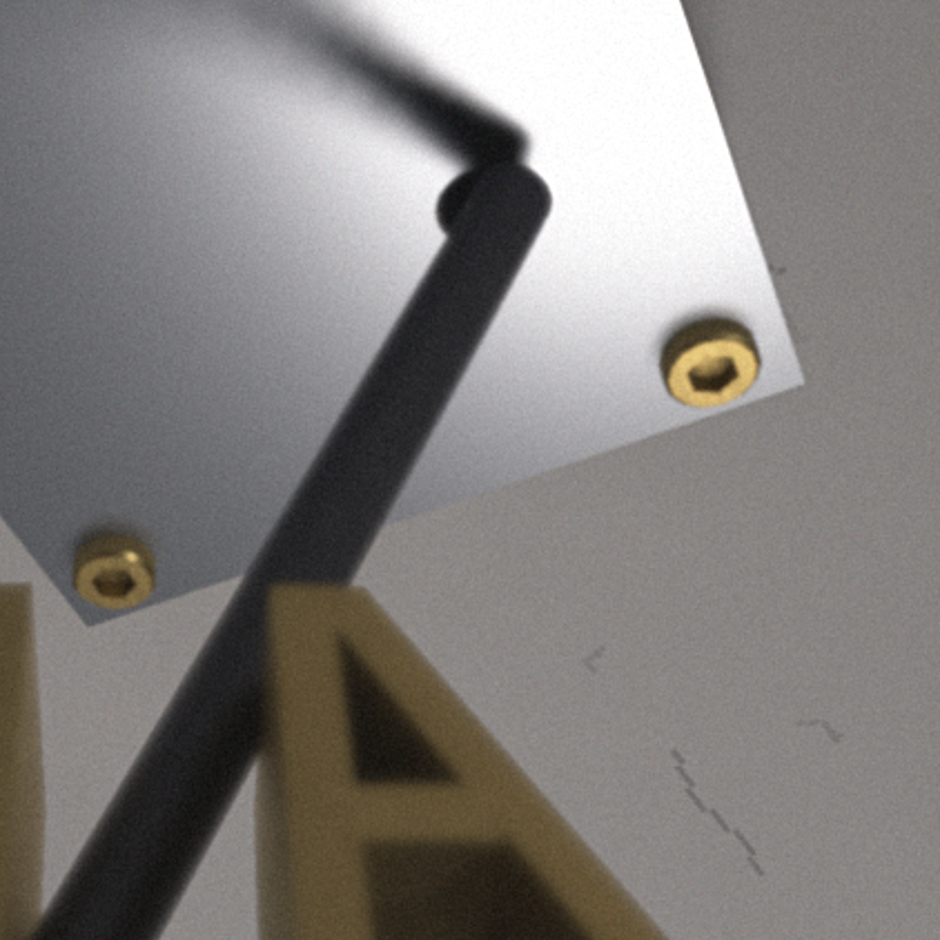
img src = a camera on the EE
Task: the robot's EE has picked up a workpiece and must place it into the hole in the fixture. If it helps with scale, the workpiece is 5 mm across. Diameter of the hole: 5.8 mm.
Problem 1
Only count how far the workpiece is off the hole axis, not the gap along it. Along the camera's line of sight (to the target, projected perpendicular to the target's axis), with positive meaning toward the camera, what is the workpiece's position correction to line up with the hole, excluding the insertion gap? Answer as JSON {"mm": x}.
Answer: {"mm": -2.2}
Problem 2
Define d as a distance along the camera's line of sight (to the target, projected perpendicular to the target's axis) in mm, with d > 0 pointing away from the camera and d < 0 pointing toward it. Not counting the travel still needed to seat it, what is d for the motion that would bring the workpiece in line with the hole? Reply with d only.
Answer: 2.2
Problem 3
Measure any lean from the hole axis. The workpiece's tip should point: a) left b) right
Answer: a
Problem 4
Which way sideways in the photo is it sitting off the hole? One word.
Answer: right
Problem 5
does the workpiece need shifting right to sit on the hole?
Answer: no
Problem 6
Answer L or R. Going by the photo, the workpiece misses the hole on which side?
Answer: R
